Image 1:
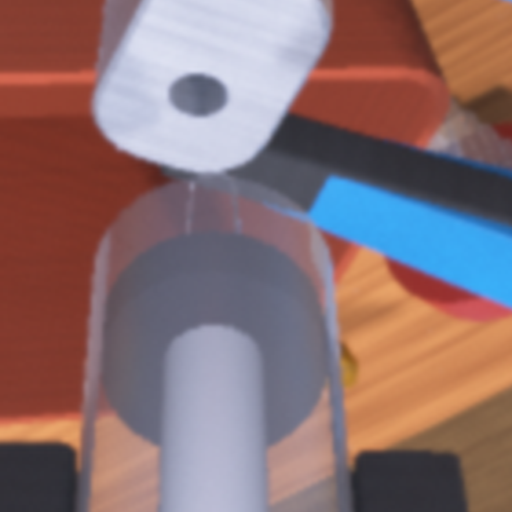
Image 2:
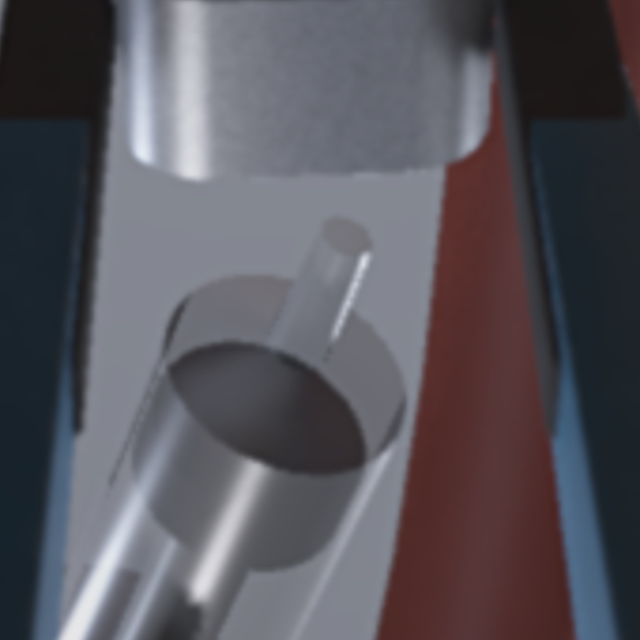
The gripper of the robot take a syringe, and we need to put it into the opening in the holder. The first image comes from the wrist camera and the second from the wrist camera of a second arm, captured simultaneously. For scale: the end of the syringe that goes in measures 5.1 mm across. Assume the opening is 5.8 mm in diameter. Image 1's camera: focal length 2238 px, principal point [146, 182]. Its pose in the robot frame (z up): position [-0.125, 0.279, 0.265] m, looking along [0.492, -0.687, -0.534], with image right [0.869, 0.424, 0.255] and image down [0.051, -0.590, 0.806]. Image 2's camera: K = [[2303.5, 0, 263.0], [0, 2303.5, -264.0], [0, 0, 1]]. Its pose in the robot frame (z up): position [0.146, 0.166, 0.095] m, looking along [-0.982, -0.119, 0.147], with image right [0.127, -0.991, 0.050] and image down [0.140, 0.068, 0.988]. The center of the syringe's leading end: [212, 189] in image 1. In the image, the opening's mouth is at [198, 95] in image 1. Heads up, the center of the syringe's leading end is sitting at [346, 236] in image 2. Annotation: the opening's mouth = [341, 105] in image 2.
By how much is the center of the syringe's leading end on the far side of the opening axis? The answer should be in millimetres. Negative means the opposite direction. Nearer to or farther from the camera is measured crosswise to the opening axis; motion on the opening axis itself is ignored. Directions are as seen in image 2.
-2.2
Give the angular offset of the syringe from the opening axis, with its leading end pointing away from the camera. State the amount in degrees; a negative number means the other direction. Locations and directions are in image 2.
-2
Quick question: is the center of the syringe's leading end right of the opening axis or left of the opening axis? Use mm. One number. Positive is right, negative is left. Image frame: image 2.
0.6
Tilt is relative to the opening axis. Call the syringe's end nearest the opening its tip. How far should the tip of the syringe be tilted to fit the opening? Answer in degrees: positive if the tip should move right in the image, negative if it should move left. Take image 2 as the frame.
-17°
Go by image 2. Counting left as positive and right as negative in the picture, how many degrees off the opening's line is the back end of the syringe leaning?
17°
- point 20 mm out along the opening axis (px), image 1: [185, 257]
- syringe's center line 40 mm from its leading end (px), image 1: [213, 457]
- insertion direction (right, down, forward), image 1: [0.07, -0.73, 0.68]
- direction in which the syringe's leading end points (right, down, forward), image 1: [0.02, -0.50, 0.87]
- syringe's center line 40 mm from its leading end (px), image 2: [197, 567]
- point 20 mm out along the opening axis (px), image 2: [337, 307]
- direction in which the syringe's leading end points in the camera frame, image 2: [0.30, -0.81, -0.51]
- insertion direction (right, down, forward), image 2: [0.00, -0.87, -0.49]
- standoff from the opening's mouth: 10.8 mm
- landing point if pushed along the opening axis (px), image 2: [348, 124]
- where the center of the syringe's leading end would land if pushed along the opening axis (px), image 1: [219, 104]
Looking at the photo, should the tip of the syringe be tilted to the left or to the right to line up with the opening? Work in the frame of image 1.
To the right.
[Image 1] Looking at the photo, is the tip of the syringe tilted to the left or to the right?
To the left.
